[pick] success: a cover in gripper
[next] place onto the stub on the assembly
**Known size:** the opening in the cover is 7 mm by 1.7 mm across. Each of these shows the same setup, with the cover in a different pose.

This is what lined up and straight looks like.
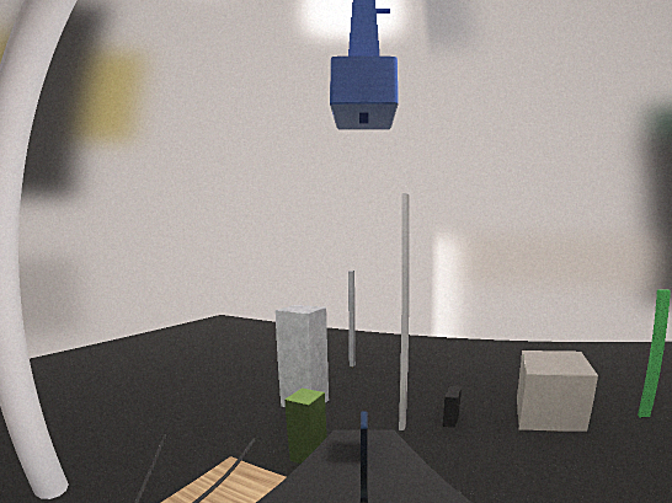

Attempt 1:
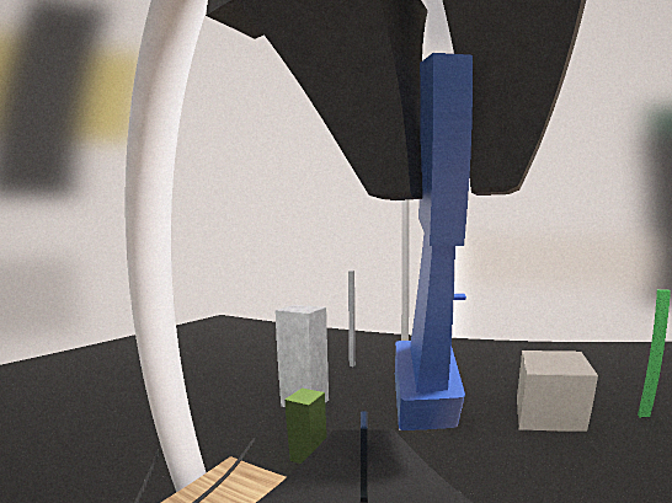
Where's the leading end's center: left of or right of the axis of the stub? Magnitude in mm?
Right, 12.0 mm
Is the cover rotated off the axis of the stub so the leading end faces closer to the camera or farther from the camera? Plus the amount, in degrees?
Farther, 20°

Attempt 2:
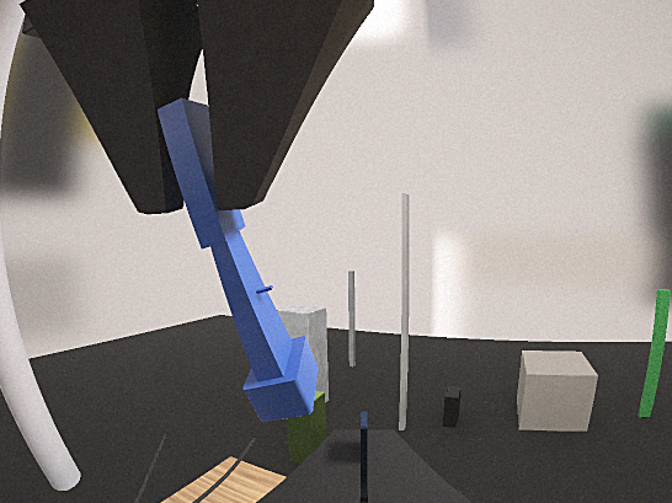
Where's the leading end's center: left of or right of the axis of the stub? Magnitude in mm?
Left, 14.8 mm
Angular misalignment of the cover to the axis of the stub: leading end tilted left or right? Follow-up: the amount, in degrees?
Right, 17°
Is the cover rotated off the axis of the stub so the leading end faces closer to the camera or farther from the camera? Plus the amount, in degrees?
Farther, 10°

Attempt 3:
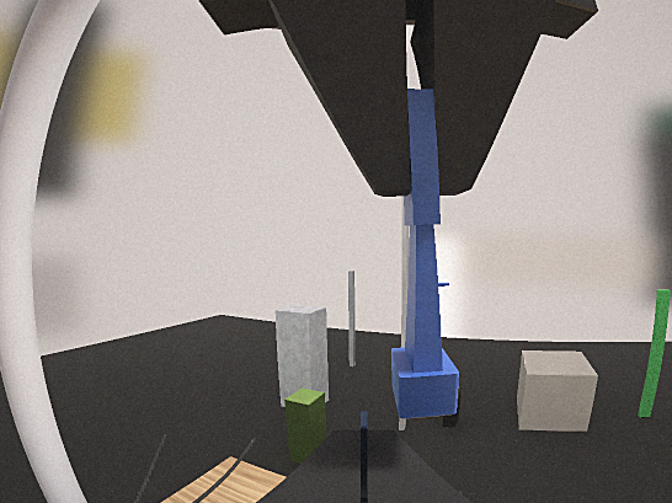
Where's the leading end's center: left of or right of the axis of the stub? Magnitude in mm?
Right, 11.7 mm
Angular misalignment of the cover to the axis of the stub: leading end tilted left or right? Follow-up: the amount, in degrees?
Right, 2°
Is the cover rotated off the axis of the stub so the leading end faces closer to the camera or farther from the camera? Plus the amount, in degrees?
0°

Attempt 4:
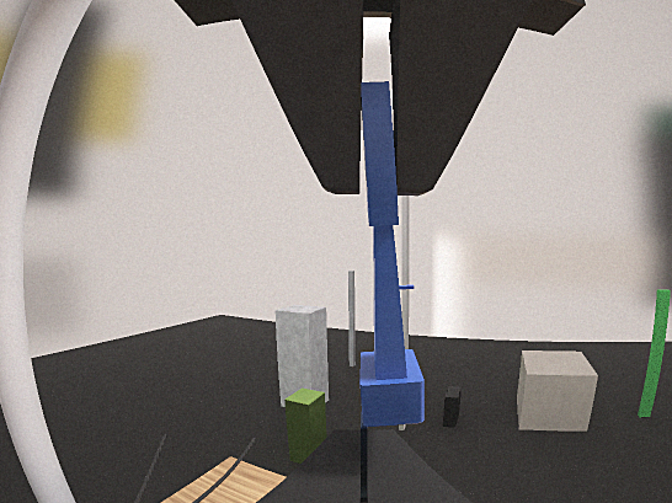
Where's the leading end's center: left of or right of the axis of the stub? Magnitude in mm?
Right, 5.4 mm
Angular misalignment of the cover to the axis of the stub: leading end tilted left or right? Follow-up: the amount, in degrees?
Right, 3°
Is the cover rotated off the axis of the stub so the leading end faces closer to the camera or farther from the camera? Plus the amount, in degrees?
Farther, 1°

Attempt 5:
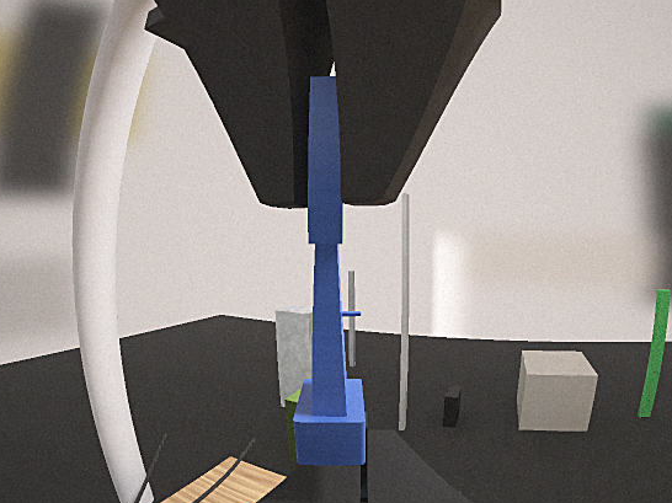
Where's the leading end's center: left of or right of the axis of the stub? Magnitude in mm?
Left, 6.1 mm
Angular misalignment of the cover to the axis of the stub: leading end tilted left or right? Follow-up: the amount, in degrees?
0°
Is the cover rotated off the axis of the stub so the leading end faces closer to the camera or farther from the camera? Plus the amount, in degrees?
0°

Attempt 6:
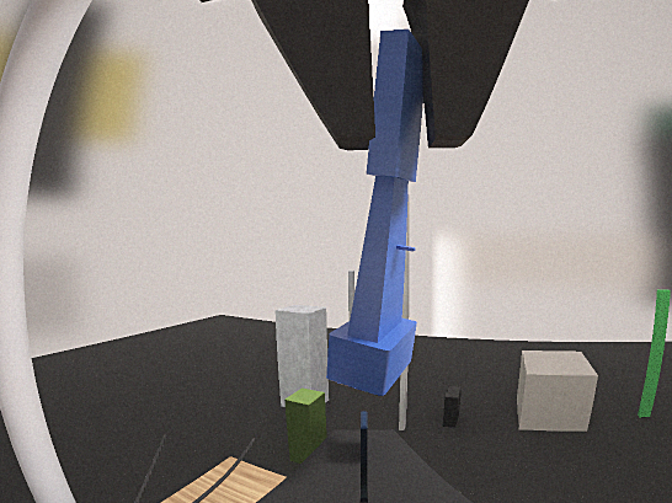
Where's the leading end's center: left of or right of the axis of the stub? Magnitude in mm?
Right, 1.4 mm
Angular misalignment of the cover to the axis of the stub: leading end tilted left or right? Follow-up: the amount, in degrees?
Left, 6°
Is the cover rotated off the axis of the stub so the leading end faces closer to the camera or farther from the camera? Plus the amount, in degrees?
Farther, 5°

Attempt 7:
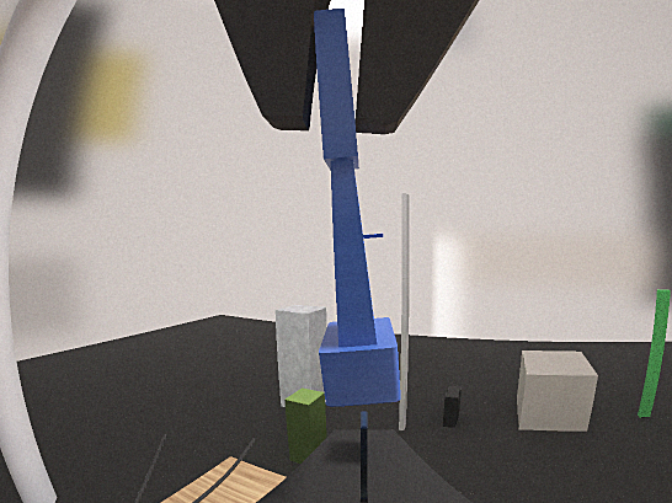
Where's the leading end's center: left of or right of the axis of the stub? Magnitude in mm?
Left, 0.1 mm
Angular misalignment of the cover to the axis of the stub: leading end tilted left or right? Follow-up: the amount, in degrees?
Right, 5°
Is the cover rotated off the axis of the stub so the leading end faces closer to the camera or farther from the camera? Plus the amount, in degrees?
0°
